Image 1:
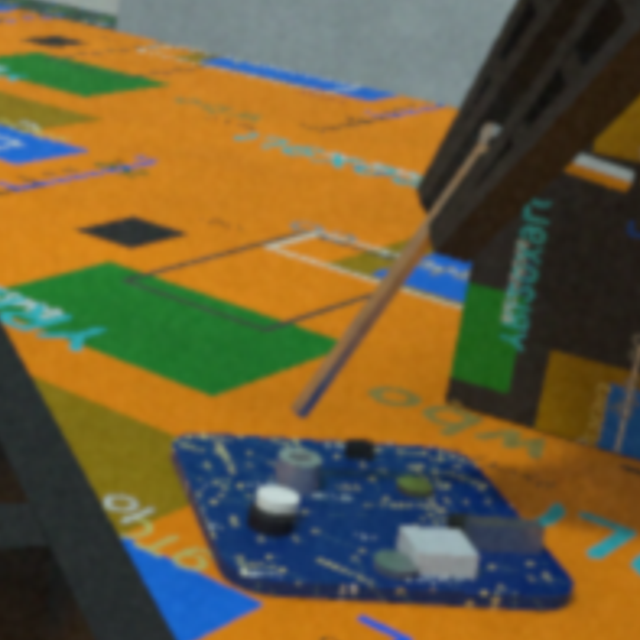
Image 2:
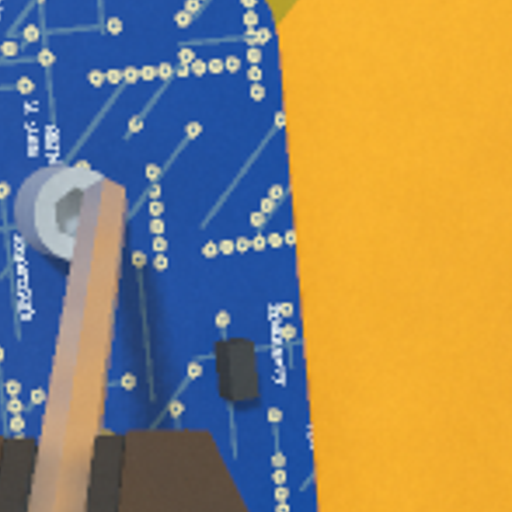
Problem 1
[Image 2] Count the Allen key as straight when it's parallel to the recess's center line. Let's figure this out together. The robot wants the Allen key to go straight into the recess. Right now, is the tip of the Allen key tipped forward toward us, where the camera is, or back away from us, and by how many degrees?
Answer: Back away from us, 19 degrees.
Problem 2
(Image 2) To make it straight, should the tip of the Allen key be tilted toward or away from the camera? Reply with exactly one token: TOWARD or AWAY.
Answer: TOWARD
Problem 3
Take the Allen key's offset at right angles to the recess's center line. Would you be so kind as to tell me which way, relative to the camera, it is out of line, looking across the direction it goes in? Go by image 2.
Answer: Toward the camera
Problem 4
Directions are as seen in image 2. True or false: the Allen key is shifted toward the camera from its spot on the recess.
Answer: True
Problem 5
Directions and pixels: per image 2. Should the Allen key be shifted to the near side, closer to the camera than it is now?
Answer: No
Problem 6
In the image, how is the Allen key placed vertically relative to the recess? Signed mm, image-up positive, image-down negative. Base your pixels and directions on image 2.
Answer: +1 mm
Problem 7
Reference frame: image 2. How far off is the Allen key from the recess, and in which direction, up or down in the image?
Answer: 1 mm up
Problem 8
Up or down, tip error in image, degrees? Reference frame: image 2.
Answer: Up 20°
